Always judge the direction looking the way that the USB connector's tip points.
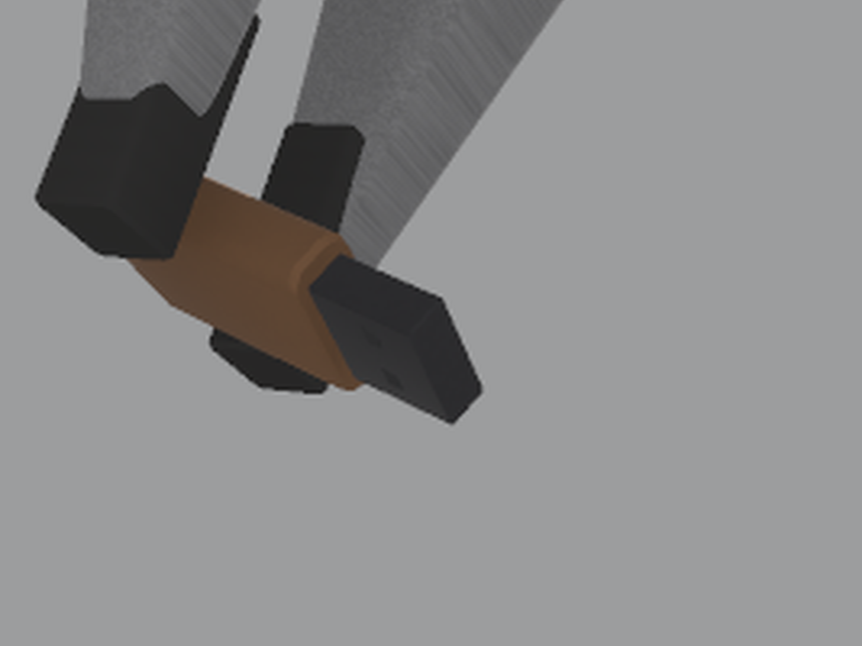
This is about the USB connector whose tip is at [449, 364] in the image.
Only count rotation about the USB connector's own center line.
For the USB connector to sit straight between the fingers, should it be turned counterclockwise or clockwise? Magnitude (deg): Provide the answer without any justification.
Clockwise, 15°

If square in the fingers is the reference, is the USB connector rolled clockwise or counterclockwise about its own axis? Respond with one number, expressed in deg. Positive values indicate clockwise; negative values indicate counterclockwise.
-15
